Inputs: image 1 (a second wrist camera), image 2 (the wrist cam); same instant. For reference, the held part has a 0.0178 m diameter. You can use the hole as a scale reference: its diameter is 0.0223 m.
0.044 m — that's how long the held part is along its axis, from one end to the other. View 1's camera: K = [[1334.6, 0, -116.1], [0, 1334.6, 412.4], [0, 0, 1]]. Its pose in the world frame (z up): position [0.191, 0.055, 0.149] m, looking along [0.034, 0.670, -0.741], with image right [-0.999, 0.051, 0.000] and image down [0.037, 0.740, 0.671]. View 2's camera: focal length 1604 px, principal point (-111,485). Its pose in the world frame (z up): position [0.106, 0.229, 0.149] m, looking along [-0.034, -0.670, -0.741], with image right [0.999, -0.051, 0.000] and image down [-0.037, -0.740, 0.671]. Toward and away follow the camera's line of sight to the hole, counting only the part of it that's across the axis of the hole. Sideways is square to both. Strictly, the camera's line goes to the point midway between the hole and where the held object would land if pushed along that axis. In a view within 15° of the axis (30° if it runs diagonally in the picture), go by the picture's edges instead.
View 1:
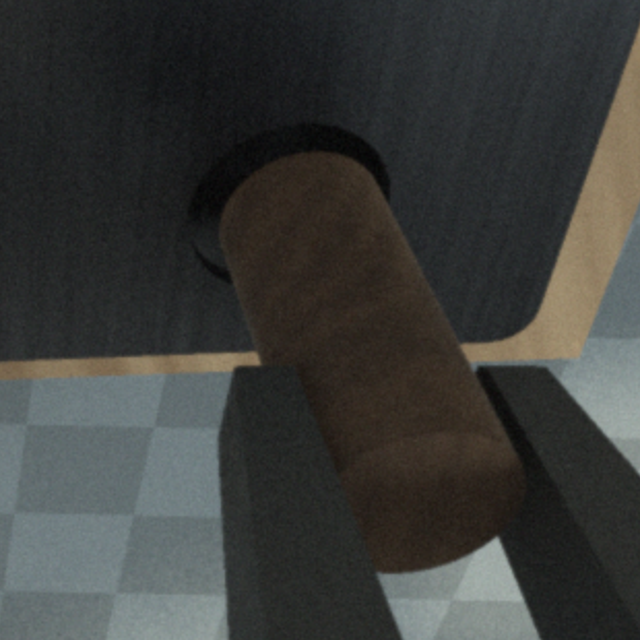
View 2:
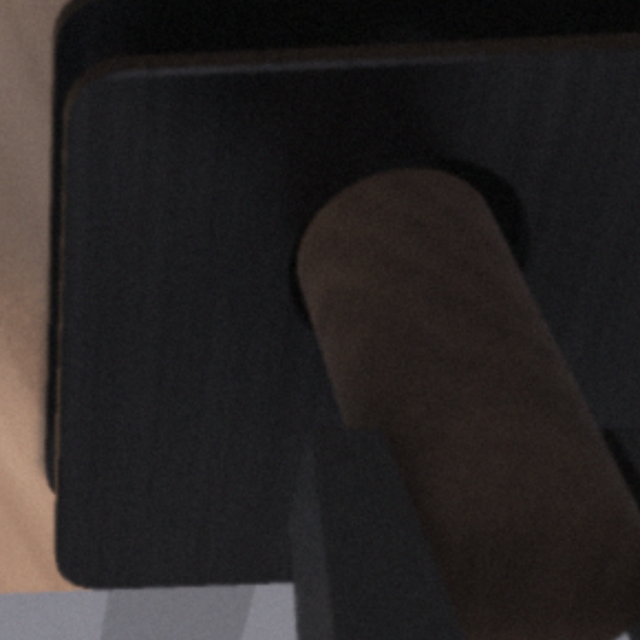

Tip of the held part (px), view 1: (299,221)
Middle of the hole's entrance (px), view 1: (287,211)
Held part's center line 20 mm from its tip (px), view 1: (346,332)
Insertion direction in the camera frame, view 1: [0.00, -0.67, 0.74]
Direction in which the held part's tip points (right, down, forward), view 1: [-0.01, -0.67, 0.74]
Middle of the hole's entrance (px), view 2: (407,261)
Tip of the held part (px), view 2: (394,251)
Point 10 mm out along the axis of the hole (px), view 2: (434,324)
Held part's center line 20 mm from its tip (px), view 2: (448,386)
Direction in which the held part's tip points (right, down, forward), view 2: [0.01, -0.67, 0.74]
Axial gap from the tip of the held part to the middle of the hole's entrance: 0.2 mm
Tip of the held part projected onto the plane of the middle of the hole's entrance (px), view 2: (394,250)
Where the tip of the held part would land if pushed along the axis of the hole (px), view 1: (299,220)

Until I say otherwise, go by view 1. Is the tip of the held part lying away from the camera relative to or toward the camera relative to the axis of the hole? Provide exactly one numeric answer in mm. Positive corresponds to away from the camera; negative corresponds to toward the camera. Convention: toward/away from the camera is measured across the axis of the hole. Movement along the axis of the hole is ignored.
1.8

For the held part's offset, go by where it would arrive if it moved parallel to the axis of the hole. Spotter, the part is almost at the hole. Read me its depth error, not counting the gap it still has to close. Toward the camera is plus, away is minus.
-1.8 mm

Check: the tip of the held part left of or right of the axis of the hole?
Right

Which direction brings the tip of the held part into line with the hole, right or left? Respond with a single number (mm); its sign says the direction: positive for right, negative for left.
-0.8
